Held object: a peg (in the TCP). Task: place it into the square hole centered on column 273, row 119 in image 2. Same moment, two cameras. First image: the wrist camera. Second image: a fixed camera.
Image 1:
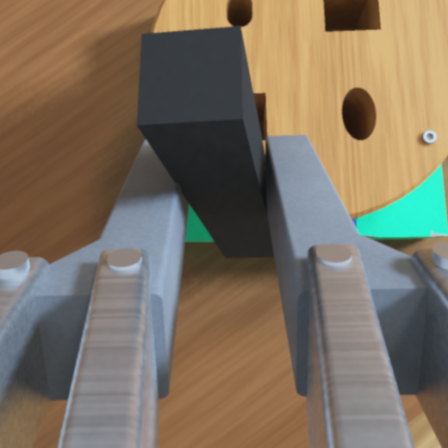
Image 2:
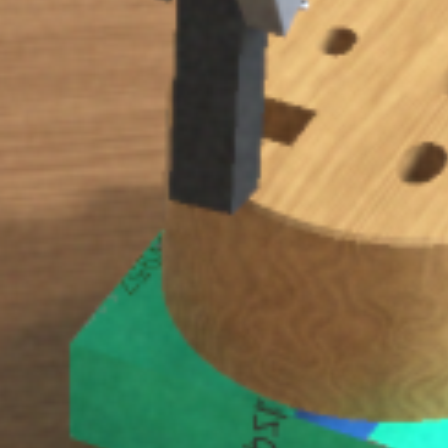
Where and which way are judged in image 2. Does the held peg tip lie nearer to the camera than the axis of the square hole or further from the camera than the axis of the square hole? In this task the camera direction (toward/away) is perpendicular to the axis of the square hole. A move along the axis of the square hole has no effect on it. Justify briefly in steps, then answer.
Image 2: lower end at (214, 194), square hole at (273, 119)
Image 1: lower end at (250, 232), square hole at (242, 117)
Let g be the gap along the axis, d the offset away from image 2's camera, and s the offset to the right in image 2
s ≈ -12.4 mm
In image 2 it looks -17.1 mm out along the axis: 0.81 g + 0.58 d + 0.01 s = -17.1
In image 1 it looks -34.0 mm out along the axis: 0.23 g + 0.91 d + 0.33 s = -34.0
Solving: g = 3.1 mm, d = -33.7 mm
Final answer: nearer

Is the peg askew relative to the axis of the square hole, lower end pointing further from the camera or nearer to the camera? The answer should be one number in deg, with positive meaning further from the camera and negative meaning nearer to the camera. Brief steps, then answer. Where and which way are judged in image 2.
Lower end at (214, 194)
30 mm back along its center line: (220, 69)
If it were straight, that would be at (219, 82)
The difference has a component of 16.0 px further from the camera
At about 2.67 px/mm, that's 16.0 / 2.67 = 6.0 mm
Its upper end leans asin(6.0 / 30) = 12° that way, so its lower end points nearer to the camera
Final answer: -12

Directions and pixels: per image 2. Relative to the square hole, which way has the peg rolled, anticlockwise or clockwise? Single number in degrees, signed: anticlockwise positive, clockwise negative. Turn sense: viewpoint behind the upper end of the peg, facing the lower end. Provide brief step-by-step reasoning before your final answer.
Across its lower end, its midline runs from (183, 187) to (245, 201)
Matched to the square hole, that would run from (183, 187) to (245, 201)
So it's rolled about 0°
Final answer: 0

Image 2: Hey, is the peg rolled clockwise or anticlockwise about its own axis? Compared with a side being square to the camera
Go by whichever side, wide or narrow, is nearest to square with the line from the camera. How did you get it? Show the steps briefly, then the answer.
Across its lower end, its midline runs from (183, 187) to (245, 201)
Square to the camera, that would run from (180, 193) to (248, 196)
So it's rolled about 23° clockwise
Final answer: clockwise
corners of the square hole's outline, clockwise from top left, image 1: (217, 94), (265, 92), (267, 140), (218, 141)
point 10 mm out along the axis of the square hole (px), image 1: (241, 109)
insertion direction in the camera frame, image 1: [0.07, 0.22, 0.97]
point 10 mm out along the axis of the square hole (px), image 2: (276, 84)
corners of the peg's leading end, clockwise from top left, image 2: (168, 200), (197, 175), (259, 188), (231, 214)
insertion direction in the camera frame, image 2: [0.01, 0.76, 0.65]
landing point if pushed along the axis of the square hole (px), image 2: (213, 205)
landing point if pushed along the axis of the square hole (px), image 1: (250, 232)
